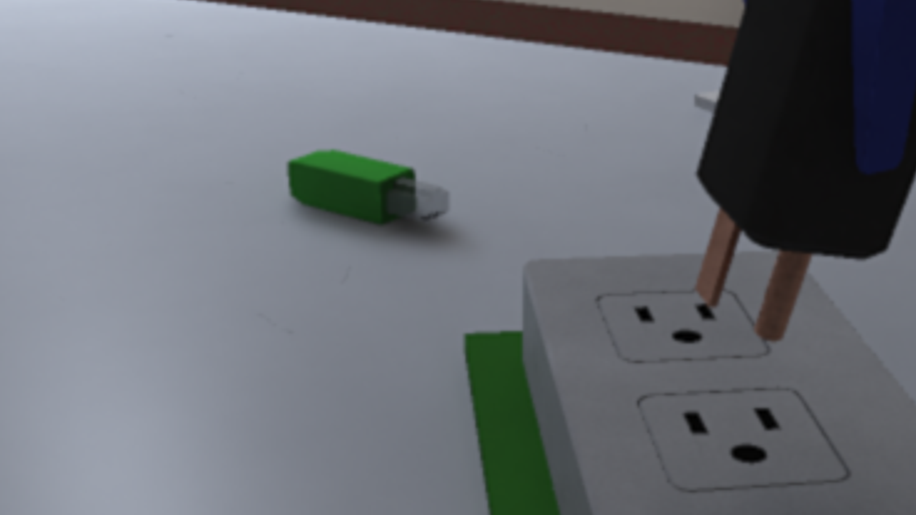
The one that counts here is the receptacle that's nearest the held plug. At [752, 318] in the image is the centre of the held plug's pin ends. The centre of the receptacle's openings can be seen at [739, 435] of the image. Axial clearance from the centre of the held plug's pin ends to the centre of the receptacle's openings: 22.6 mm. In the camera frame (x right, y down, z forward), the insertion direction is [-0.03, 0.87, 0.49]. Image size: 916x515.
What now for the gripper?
Swing the held plug's upper end 12.0° left, pivoting on its tip. Roll it 7.7° clockwise, as seen from its upper end. Move the held plug 1.8 mm away from the camera. Then guide it straight in.
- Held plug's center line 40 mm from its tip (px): [836, 68]
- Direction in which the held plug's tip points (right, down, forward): [-0.24, 0.85, 0.48]
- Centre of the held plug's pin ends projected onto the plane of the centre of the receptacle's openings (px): [740, 441]
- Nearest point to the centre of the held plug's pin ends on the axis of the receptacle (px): [751, 313]
